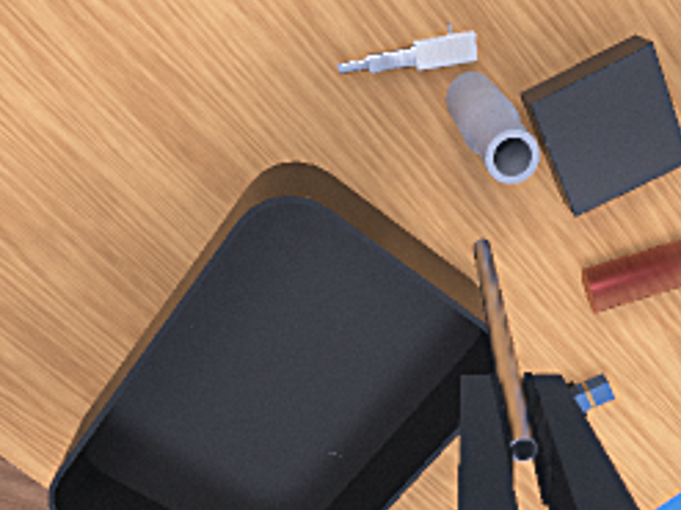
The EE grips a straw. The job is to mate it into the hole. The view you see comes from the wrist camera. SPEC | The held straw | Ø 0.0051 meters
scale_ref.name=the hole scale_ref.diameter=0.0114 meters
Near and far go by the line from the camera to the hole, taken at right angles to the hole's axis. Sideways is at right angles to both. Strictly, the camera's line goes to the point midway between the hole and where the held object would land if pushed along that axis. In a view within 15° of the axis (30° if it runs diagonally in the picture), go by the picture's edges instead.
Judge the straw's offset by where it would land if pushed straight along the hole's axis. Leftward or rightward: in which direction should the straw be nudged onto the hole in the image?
Rightward

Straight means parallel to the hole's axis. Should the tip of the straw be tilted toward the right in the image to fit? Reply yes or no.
no

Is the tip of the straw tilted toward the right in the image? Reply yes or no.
yes

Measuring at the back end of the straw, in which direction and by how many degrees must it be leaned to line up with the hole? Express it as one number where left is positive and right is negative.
-4°

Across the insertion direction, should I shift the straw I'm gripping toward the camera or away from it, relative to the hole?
I should shift it toward the camera.

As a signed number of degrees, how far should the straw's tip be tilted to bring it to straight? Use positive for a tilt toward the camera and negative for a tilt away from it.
+2°
